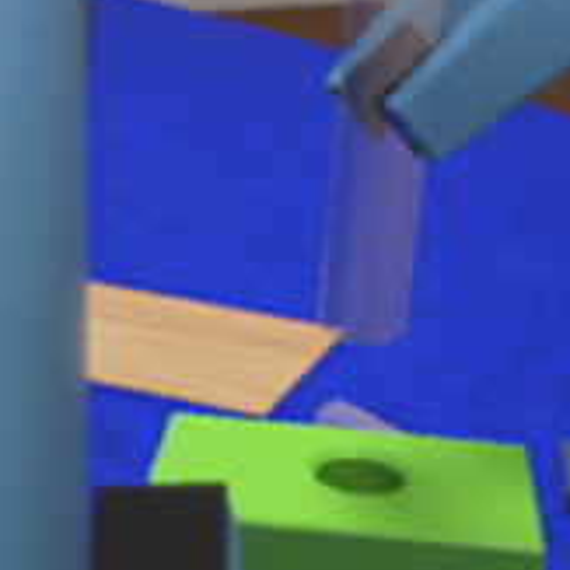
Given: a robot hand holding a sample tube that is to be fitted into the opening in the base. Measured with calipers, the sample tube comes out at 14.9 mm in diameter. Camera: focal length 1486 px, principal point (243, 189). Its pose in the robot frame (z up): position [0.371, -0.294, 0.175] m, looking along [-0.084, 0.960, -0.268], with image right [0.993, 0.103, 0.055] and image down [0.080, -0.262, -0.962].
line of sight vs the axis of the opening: 64°
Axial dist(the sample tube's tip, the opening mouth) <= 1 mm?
no
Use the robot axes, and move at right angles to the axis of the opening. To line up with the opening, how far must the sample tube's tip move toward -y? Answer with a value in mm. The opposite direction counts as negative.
3.8
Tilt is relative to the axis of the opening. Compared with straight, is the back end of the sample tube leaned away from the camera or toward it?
Toward the camera
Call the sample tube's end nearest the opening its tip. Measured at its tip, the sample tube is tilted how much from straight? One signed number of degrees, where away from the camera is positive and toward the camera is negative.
+3°
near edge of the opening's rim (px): (358, 490)
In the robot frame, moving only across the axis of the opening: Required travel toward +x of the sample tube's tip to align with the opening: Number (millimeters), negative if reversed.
1.8
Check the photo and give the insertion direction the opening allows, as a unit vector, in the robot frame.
[0.00, 0.00, -1.00]
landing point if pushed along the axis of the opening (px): (350, 459)
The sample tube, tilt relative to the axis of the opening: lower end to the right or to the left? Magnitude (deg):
1° left
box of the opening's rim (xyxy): [314, 450, 405, 491]
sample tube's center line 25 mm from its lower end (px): (375, 191)
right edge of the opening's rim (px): (405, 474)
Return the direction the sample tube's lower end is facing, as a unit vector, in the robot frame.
[-0.02, 0.05, -1.00]
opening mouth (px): (360, 470)
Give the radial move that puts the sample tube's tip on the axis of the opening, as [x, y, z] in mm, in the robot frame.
[1.8, -3.8, 0.0]
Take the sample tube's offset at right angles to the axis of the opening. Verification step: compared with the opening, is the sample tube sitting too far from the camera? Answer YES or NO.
YES
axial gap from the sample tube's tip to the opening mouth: 24.5 mm
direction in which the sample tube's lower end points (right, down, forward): [-0.07, 0.95, 0.31]
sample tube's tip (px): (361, 329)
